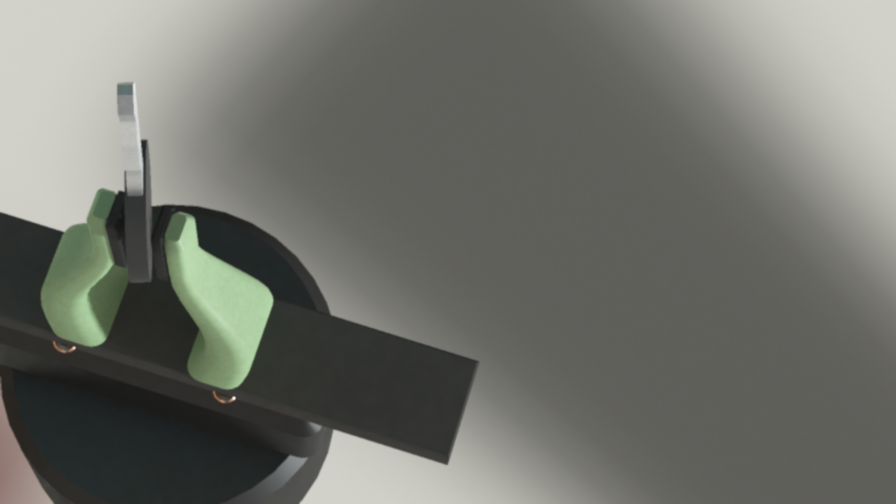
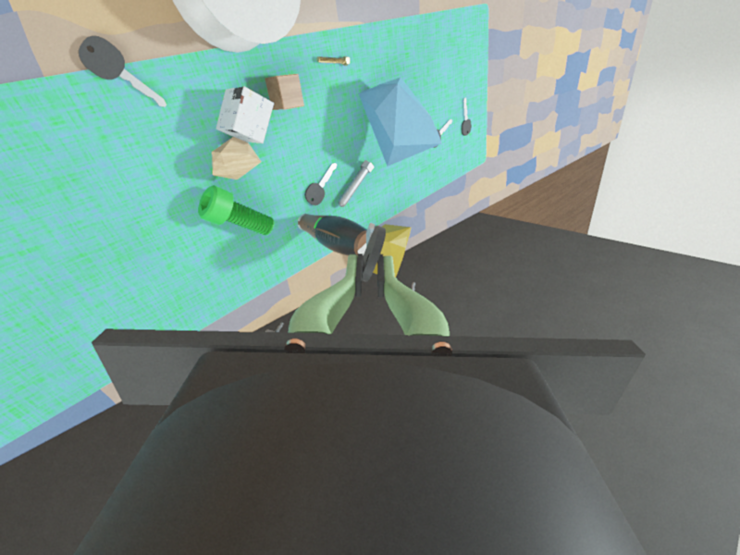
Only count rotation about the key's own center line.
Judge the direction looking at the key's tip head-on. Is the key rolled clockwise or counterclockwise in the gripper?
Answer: Counterclockwise
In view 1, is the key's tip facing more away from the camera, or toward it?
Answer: Toward
